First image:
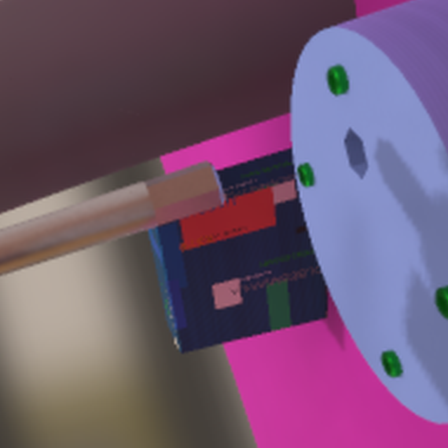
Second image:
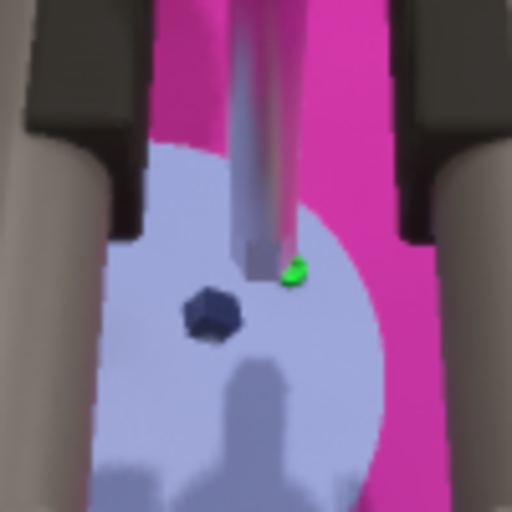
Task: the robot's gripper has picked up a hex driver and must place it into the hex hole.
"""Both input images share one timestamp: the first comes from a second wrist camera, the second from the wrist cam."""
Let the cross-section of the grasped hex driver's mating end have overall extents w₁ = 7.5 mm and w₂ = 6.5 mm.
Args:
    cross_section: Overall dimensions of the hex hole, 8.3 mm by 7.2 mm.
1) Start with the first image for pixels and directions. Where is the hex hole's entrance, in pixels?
[355, 153]
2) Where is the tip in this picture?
[217, 181]
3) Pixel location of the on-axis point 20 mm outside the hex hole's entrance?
[218, 194]
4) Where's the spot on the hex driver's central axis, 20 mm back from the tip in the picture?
[87, 224]
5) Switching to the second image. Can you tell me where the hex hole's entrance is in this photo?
[212, 316]
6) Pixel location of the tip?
[262, 256]
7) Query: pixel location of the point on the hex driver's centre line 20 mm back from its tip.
[264, 167]
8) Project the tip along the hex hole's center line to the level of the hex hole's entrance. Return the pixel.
[251, 332]
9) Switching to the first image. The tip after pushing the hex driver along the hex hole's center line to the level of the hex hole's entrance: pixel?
[364, 137]
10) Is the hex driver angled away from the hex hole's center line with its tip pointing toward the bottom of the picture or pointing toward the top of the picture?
Up
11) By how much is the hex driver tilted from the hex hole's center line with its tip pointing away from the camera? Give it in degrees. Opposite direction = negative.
-3
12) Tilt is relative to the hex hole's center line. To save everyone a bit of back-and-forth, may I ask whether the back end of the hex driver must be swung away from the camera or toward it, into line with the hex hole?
Toward
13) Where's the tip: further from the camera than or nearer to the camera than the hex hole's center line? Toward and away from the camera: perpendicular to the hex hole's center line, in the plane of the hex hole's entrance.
Nearer
